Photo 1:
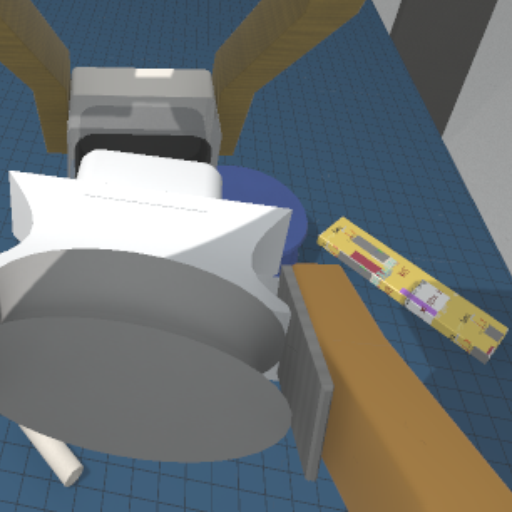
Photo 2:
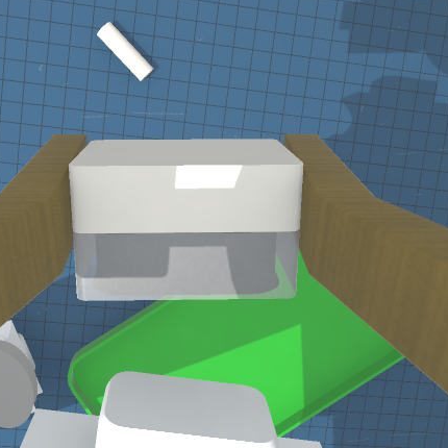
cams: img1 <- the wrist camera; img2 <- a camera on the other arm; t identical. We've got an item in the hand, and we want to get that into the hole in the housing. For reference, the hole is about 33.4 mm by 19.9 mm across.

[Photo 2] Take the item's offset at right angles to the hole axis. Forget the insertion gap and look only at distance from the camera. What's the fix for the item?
Move it away from the camera.

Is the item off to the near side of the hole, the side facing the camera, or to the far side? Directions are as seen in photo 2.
near

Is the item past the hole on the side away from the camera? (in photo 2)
No

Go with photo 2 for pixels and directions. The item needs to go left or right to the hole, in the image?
Left

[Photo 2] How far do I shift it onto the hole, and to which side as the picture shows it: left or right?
1 mm to the left

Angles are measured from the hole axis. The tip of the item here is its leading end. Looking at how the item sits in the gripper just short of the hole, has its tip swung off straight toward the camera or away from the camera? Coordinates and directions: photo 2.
Its tip has swung 4° away from the camera.

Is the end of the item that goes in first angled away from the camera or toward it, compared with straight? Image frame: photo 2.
away

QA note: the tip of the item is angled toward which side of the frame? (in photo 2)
Right

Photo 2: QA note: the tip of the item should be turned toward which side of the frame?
Left
